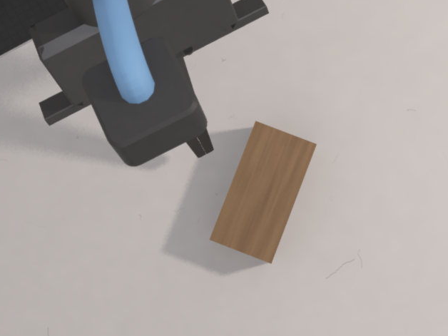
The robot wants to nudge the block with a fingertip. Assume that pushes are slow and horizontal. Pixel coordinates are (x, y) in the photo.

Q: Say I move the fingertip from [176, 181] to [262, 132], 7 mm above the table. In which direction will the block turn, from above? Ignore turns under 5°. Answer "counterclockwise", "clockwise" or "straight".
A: clockwise
